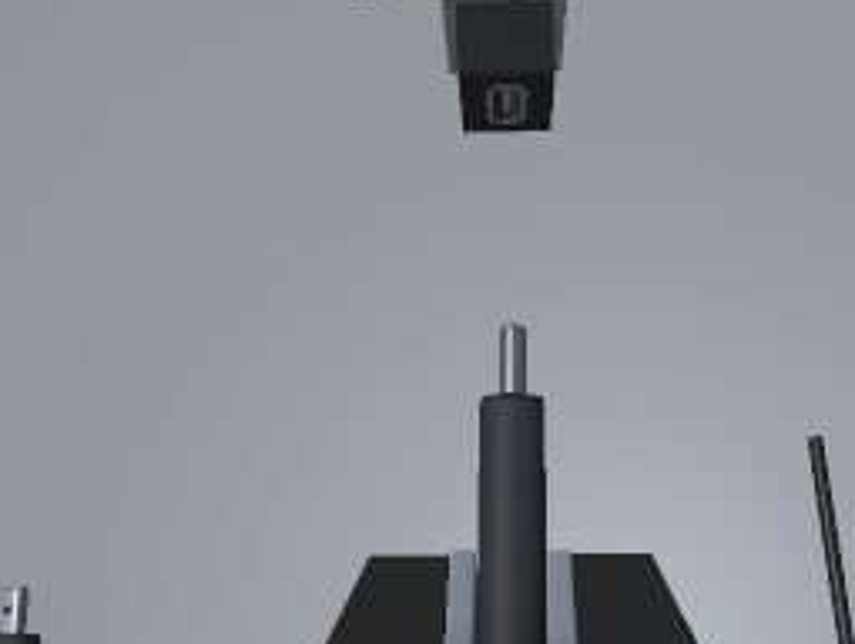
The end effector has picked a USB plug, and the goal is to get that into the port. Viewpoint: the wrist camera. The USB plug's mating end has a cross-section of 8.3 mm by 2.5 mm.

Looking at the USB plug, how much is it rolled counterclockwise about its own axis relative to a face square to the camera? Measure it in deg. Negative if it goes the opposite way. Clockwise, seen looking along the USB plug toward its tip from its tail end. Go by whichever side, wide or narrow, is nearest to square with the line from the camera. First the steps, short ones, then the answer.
Across its tip, its midline runs from (500, 333) to (525, 334)
Square to the camera, that would run from (500, 333) to (525, 334)
So it's rolled about 0°
Answer: 0

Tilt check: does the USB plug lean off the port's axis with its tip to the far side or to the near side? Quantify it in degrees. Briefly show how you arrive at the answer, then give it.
If it were straight, the USB plug would be seen about 76° from end-on
It's seen about 76° from end-on
Its tail end leans 76 - 76 = 0°
Answer: 0 degrees

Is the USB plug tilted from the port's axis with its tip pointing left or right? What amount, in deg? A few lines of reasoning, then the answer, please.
Tip at (512, 334)
20 mm back along its center line: (511, 542)
If it were straight, that would be at (520, 542)
The difference has a component of 8.5 px left
At about 10.74 px/mm, that's 8.5 / 10.74 = 0.8 mm
Its tail end leans asin(0.8 / 20) = 2° that way, so its tip points right
Answer: 2 degrees right

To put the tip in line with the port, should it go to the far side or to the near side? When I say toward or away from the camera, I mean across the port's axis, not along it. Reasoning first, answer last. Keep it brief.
Tip at (512, 334), port at (506, 105)
Gap along the axis ≈ 26.0 mm
Pushed straight in, it lands at (504, 88)
Its miss has a component of 17.1 px to the near side
Scale that way ≈ 3.95 px/mm
Offset = 17.1 / 3.95 = 4.3 mm
Answer: Far side
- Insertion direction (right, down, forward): [-0.03, -0.96, 0.27]
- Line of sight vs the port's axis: 66 degrees
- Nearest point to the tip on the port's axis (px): (515, 343)
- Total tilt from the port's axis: 2 degrees
